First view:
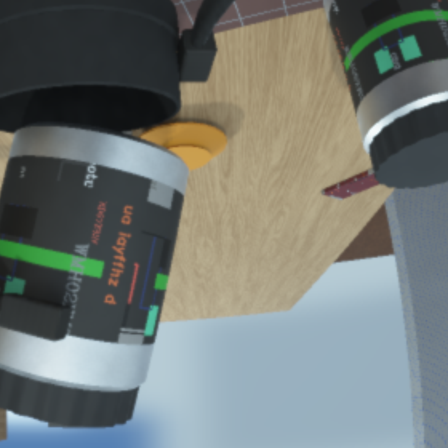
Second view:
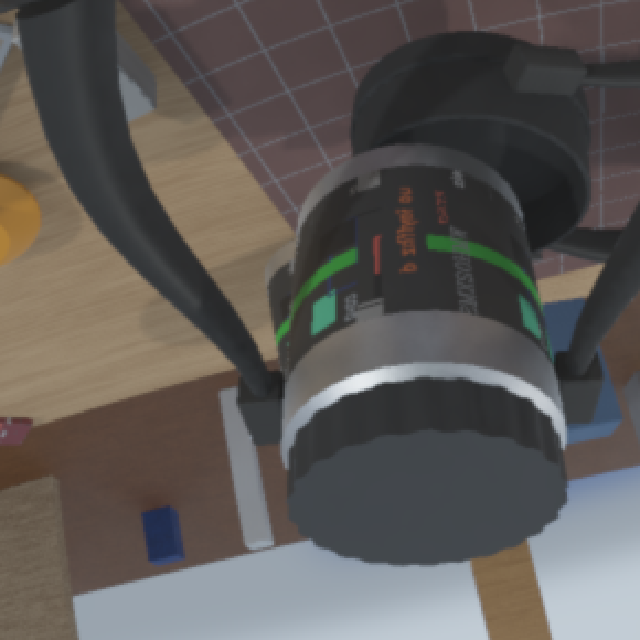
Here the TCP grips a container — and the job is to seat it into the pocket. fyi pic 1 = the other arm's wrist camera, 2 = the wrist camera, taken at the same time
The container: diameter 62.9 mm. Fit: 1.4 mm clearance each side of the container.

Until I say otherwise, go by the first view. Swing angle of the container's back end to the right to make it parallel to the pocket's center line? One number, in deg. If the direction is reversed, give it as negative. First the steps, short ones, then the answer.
Leading end at (102, 149)
50 mm back along its center line: (72, 289)
If it were straight, that would be at (108, 292)
The difference has a component of 36.1 px to the left
At about 2.9 px/mm, that's 36.1 / 2.9 = 12.4 mm
Its back end leans asin(12.4 / 50) = 14° that way, so its leading end points to the right
Answer: 14
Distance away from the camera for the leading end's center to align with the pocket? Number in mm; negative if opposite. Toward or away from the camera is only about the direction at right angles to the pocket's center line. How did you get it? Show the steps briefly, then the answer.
The first view: leading end at (102, 149), pocket at (77, 115)
The second view: leading end at (409, 231), pocket at (469, 198)
Let g be the gap along the axis, d the offset away from the first view's camera, and s the offset to the right in the first view
s ≈ 8.0 mm
In the first view it looks 12.6 mm out along the axis: 0.97 g + 0.25 d - 0.01 s = 12.6
In the second view it looks -16.6 mm across the axis (right is positive): -0.97 d - 0.26 s = -16.6
Solving: g = 9.2 mm, d = 15.0 mm
Answer: -15.0
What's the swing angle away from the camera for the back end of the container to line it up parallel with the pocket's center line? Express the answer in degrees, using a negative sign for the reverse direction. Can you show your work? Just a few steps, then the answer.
If it were straight, the container would be seen about 79° from end-on
It's seen about 77° from end-on
Its back end leans 79 - 77 = 2° nearer to the camera, so its leading end points further from the camera
Answer: 2
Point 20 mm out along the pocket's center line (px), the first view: (79, 175)
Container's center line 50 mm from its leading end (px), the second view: (418, 365)
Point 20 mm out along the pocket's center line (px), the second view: (468, 254)
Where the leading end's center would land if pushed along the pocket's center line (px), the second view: (411, 205)
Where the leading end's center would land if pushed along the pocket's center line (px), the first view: (101, 124)
